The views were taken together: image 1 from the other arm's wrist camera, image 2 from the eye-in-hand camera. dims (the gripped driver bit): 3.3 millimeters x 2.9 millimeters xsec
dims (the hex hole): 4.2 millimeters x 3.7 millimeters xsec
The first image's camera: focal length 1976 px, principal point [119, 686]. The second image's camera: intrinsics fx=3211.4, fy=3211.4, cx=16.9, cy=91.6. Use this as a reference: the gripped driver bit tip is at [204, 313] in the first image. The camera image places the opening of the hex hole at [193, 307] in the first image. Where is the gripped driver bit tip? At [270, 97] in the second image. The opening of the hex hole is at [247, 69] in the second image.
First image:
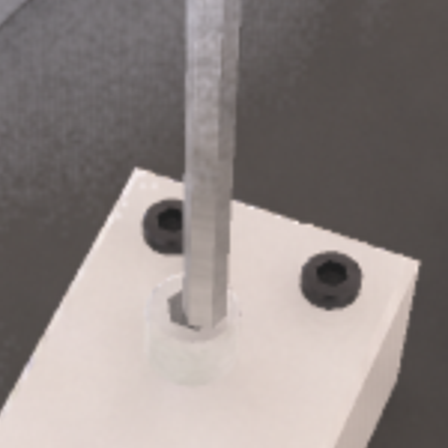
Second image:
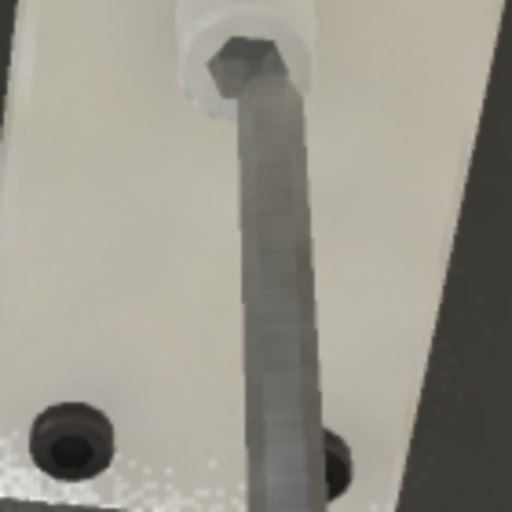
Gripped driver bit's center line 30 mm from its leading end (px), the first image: [213, 1]
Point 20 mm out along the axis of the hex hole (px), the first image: [199, 119]
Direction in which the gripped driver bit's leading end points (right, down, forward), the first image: [0.02, 0.46, 0.89]
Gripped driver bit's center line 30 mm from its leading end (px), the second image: [285, 466]
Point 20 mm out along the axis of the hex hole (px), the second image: [260, 301]
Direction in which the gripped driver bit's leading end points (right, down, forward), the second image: [0.05, -0.51, 0.86]
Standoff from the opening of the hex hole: 1.0 mm
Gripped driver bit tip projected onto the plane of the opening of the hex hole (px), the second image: [269, 87]
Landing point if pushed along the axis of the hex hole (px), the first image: [203, 322]

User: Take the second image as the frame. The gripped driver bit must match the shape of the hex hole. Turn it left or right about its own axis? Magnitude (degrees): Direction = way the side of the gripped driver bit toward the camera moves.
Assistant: Right, 10.4°

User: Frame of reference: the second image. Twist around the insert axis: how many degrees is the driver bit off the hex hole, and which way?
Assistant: 10.4°, counterclockwise

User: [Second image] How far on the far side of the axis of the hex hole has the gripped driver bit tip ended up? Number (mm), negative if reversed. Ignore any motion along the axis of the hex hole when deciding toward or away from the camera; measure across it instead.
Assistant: 1.1

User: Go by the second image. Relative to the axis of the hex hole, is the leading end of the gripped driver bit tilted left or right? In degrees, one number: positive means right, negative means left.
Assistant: 0.6

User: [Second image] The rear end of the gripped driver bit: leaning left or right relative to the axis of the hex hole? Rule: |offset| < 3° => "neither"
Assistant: neither
